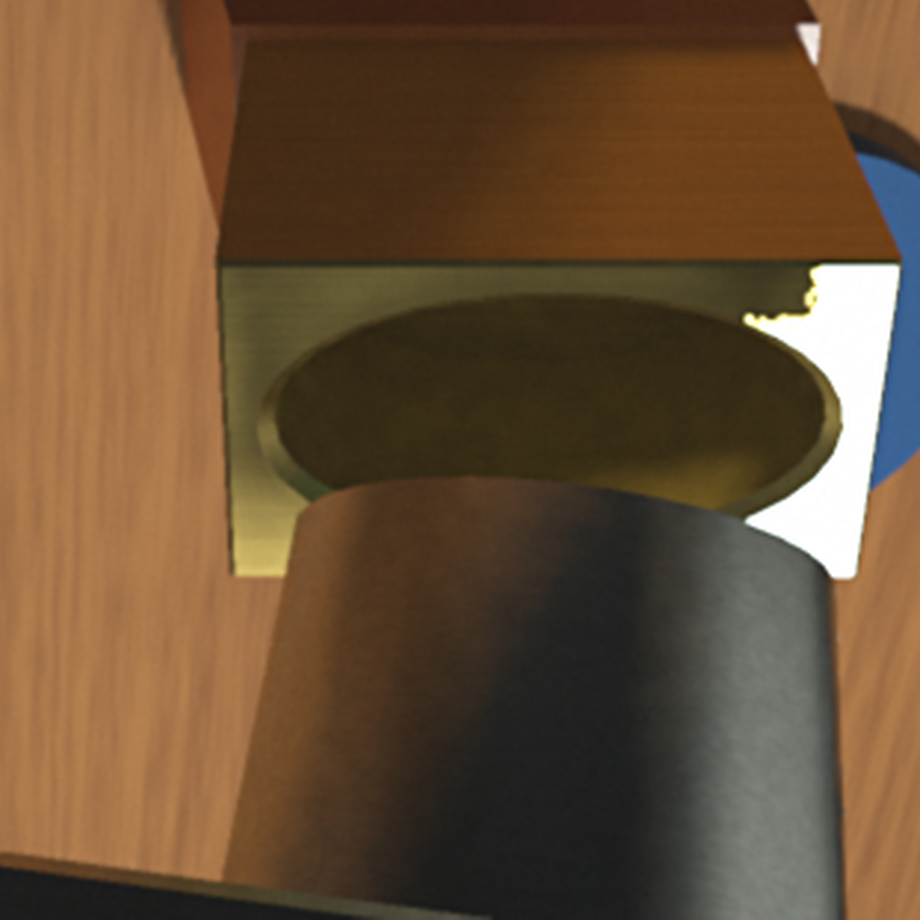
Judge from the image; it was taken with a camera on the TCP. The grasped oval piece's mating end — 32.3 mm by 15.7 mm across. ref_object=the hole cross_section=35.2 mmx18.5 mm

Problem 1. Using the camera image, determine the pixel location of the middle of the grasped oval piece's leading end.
(560, 559)

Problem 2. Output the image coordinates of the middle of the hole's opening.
(551, 428)

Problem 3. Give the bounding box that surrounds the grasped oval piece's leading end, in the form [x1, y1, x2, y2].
[298, 477, 834, 635]

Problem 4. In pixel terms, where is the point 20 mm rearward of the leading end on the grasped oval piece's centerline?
(531, 892)

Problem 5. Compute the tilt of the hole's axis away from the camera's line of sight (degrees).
38.0°

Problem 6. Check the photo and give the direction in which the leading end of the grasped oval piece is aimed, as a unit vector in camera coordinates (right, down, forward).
[0.15, -0.68, 0.72]

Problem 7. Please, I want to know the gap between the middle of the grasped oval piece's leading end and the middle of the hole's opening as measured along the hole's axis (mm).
8.8 mm

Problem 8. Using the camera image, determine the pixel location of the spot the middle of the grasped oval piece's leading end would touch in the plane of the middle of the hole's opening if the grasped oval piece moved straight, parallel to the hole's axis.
(548, 464)

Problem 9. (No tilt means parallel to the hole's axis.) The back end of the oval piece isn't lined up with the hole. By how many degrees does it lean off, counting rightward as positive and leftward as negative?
-10.5°

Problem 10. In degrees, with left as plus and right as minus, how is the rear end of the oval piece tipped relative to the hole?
+10.5°

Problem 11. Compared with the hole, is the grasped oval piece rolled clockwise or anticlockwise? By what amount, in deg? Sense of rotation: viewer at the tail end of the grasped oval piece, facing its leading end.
0.0°

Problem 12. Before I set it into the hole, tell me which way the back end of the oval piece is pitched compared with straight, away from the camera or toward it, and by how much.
Away from the camera by 15.1°

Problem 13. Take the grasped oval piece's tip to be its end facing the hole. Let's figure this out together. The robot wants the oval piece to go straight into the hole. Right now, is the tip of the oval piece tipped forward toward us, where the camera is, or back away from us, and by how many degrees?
Forward toward us, 15.1 degrees.

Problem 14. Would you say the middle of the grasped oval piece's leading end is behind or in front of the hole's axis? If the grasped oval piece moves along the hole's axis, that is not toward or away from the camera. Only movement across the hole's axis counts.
behind
